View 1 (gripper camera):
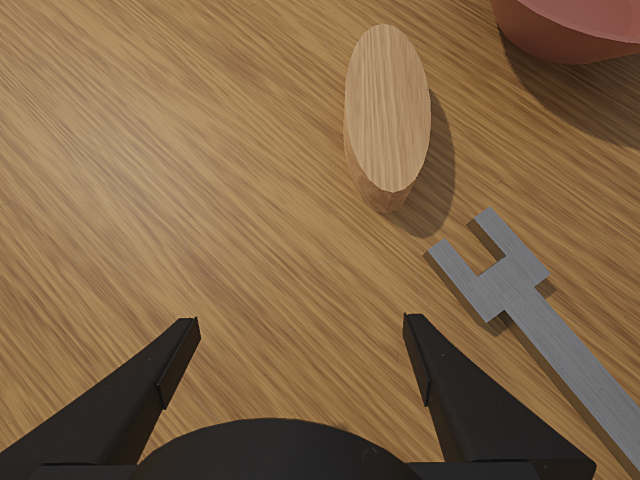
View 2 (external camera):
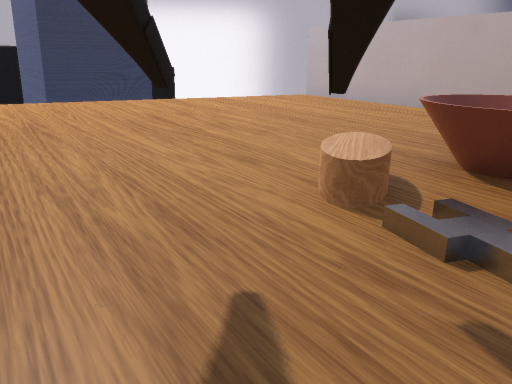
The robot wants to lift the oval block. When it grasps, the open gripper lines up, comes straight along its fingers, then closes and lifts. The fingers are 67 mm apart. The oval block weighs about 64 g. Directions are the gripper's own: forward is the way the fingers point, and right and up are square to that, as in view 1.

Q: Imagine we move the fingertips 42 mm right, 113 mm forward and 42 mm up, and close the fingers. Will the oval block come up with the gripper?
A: Yes.

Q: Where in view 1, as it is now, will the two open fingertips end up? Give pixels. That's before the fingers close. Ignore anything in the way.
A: [324, 144] and [443, 140]

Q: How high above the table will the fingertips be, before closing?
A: 12 mm

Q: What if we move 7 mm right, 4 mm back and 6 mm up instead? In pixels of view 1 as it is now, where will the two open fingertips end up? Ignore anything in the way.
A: [216, 319] and [430, 315]

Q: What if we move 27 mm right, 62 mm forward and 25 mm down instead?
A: [298, 293] and [429, 291]

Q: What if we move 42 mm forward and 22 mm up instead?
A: [223, 221] and [385, 217]

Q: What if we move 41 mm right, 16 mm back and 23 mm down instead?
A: [324, 418] and [541, 416]
